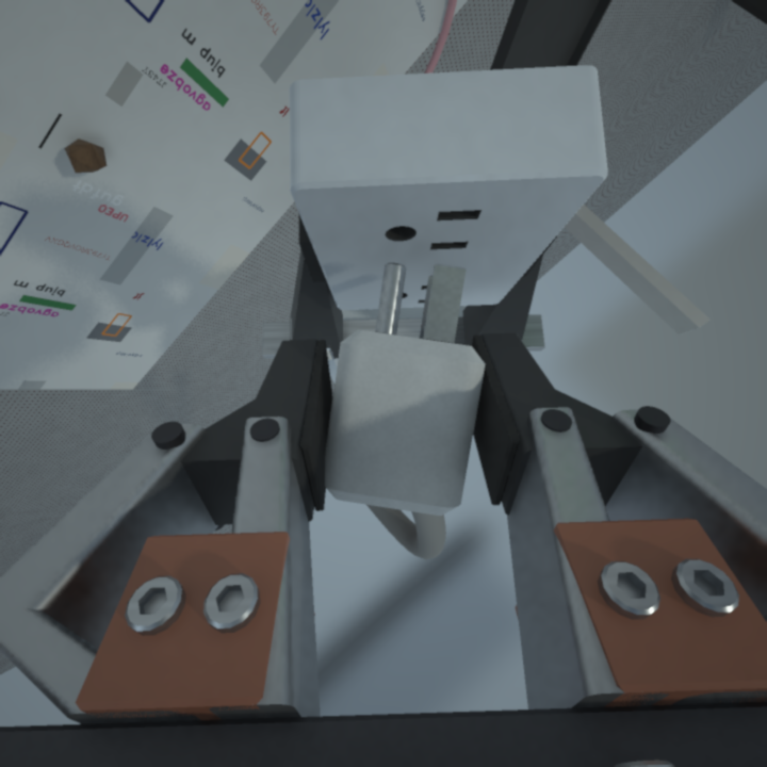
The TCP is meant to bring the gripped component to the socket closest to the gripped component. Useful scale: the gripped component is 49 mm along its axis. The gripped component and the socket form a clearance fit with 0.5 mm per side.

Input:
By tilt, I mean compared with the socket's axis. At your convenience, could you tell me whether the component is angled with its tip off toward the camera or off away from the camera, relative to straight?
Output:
Toward
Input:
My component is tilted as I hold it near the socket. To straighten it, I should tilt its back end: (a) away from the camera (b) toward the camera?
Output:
b
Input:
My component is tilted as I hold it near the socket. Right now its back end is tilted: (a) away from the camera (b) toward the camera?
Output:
a
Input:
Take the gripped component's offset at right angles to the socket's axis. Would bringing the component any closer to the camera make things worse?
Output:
No
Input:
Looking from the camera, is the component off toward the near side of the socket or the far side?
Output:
Far side
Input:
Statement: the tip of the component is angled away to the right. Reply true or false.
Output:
true
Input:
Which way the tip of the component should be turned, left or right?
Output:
It should be turned to the left.
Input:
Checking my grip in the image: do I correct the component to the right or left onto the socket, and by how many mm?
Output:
Right, 1.7 mm
